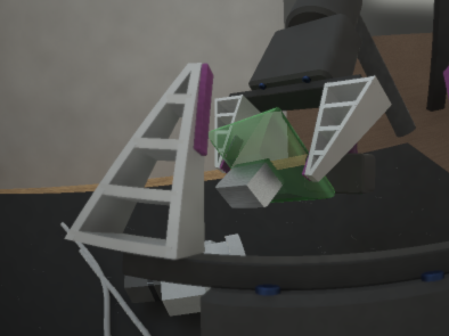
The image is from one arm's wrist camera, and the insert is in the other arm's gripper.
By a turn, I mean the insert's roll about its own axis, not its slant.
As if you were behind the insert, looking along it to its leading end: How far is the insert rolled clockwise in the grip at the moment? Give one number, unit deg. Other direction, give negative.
11
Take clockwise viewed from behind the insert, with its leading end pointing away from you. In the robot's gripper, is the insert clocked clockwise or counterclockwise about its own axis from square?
clockwise
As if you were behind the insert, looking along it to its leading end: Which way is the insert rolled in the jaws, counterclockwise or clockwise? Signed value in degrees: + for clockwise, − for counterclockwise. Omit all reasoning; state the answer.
11
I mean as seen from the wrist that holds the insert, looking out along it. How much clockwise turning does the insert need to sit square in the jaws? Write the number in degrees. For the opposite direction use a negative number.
-11
